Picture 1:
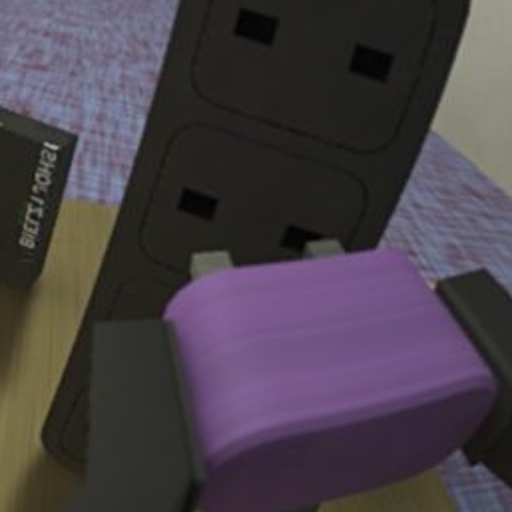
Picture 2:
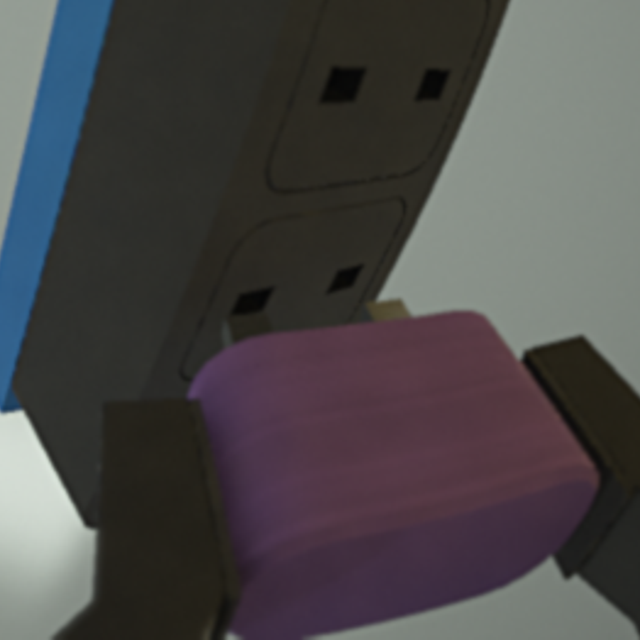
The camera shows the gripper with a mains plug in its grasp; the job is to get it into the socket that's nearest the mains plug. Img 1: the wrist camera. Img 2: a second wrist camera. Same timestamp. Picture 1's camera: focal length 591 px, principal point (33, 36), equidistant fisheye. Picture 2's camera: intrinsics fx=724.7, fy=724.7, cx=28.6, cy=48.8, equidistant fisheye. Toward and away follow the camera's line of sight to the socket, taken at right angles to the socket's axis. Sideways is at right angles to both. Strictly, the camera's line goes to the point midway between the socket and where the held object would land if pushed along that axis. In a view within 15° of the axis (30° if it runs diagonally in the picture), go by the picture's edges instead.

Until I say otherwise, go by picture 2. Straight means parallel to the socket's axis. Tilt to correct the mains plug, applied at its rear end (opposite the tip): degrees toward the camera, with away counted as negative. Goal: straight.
-22°
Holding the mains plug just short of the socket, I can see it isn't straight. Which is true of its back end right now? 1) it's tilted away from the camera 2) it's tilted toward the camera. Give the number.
2
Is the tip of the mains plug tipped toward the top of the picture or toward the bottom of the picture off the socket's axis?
Up
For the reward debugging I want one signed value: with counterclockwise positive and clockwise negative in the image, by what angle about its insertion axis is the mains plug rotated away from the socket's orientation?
13°
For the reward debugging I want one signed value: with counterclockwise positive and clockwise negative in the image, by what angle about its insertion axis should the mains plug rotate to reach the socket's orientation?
-13°
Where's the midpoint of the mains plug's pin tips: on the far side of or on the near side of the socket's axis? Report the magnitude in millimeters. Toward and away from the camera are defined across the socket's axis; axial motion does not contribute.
5 mm to the near side
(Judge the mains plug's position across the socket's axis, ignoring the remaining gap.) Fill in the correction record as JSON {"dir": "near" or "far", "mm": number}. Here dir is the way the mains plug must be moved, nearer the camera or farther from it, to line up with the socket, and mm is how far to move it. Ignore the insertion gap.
{"dir": "far", "mm": 5}
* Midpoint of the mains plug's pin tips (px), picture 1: (265, 254)
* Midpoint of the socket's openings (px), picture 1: (249, 223)
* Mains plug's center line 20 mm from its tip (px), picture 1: (299, 329)
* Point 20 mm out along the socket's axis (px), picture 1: (236, 275)
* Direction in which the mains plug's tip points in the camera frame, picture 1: [0.03, -0.31, 0.95]
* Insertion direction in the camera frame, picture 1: [0.43, -0.15, 0.89]
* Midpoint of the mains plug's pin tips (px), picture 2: (313, 316)
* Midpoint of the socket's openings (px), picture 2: (301, 290)
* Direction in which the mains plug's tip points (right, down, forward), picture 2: [0.03, -0.31, 0.95]
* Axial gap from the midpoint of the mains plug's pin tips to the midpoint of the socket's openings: 7 mm
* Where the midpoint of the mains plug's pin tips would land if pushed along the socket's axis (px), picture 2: (285, 288)
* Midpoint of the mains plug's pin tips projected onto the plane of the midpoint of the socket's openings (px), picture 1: (268, 236)
